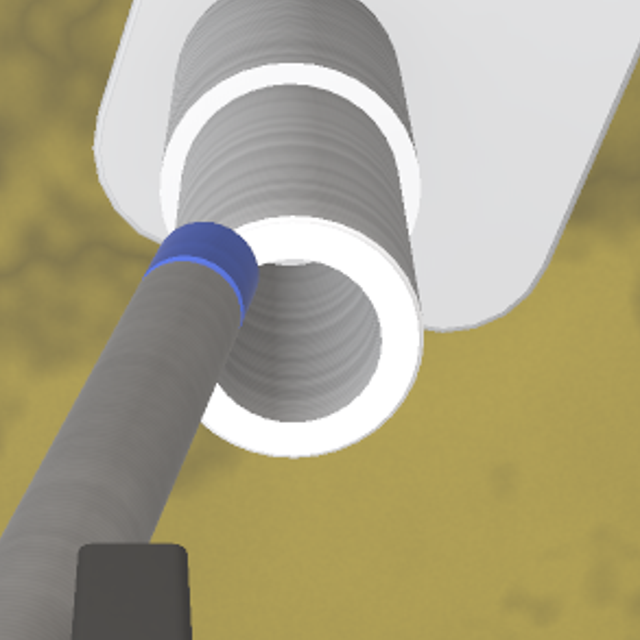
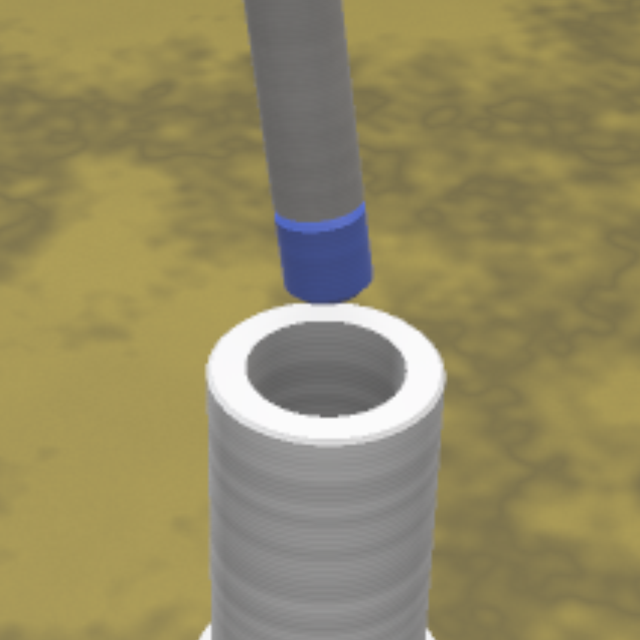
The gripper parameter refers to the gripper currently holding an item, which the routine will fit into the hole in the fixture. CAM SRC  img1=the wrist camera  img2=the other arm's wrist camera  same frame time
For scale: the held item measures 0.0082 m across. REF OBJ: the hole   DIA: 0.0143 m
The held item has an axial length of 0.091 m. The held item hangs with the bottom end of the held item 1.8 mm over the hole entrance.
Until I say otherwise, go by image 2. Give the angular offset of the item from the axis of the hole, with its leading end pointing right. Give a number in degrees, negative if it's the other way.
8

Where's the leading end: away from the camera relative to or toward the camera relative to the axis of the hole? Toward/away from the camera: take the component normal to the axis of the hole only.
away

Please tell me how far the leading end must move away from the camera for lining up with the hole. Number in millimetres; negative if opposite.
-10

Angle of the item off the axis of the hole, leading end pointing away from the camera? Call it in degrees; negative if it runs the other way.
-5

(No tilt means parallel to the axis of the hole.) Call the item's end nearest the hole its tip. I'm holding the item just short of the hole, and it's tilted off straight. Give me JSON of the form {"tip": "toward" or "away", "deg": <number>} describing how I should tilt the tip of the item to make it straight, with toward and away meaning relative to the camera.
{"tip": "away", "deg": 5}
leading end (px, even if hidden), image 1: (209, 266)
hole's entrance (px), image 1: (293, 342)
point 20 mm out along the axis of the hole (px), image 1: (295, 449)
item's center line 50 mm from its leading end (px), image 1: (52, 591)
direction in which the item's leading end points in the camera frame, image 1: [0.16, -0.51, 0.85]
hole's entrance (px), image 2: (326, 367)
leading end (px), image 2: (329, 288)
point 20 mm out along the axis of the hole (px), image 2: (331, 173)
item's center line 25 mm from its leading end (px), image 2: (297, 34)
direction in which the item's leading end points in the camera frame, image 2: [0.10, 0.83, 0.55]
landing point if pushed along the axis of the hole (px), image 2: (329, 304)
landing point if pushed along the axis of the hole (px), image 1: (209, 258)
